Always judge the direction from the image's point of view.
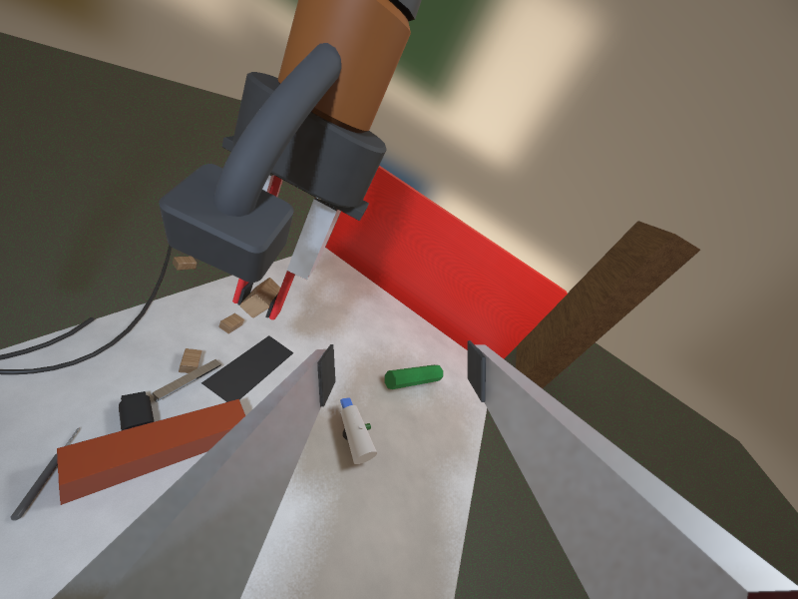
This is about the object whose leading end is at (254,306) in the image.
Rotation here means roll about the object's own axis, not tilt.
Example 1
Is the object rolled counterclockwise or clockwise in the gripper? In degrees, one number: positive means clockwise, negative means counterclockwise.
27.6
